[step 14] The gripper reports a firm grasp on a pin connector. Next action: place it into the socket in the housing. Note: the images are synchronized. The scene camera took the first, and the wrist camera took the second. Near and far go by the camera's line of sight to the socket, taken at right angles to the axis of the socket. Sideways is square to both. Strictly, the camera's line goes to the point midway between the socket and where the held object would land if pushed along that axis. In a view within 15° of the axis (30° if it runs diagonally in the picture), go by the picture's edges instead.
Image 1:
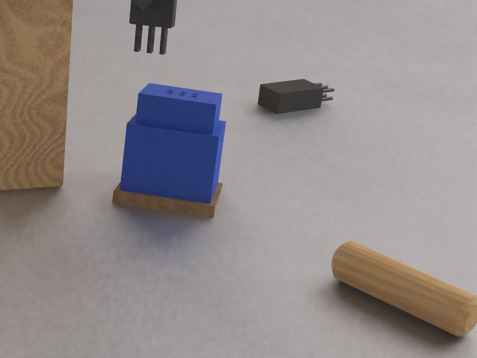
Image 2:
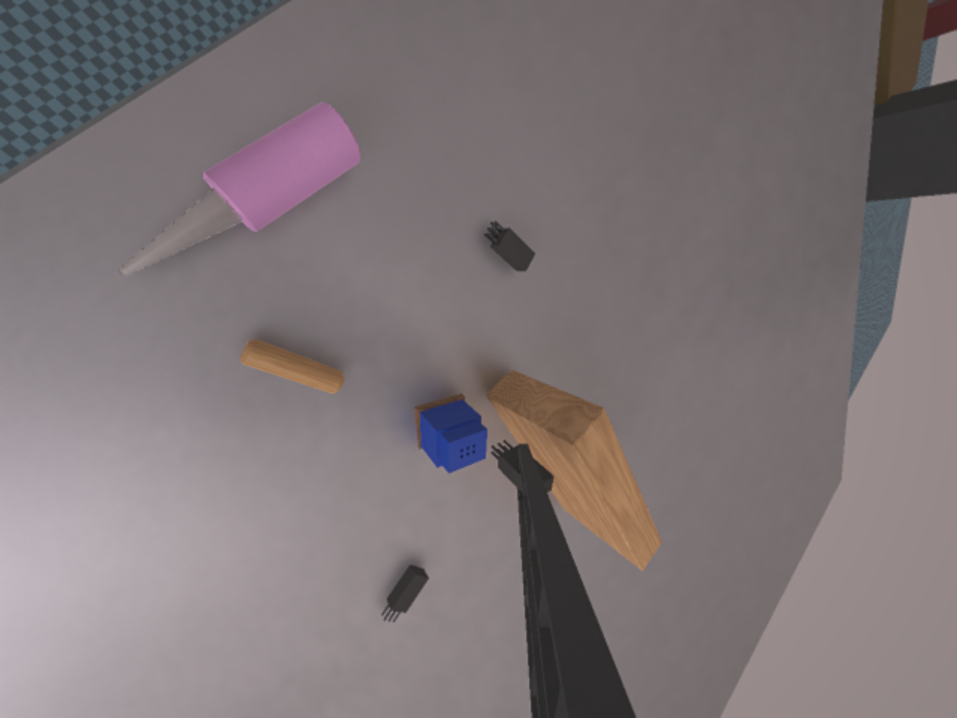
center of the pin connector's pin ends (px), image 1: (149, 52)
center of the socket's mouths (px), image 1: (181, 93)
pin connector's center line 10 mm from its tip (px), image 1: (153, 15)
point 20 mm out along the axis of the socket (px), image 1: (190, 23)
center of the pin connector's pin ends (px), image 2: (498, 446)
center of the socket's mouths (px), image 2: (468, 451)
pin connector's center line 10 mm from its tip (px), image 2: (511, 459)
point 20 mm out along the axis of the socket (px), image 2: (491, 476)
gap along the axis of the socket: 11.3 mm
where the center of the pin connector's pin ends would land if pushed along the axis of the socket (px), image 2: (484, 434)
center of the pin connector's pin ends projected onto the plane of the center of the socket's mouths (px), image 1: (145, 92)
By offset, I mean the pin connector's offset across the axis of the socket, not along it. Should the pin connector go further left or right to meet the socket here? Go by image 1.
right
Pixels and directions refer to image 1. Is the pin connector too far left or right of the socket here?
left
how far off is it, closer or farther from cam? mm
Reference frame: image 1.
closer, 5.5 mm
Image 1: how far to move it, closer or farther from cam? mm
farther, 5.5 mm
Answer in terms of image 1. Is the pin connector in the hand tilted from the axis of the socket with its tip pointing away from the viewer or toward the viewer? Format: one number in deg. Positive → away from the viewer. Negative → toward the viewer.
-2
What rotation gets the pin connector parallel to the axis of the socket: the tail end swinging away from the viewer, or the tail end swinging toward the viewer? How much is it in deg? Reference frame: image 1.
2° toward
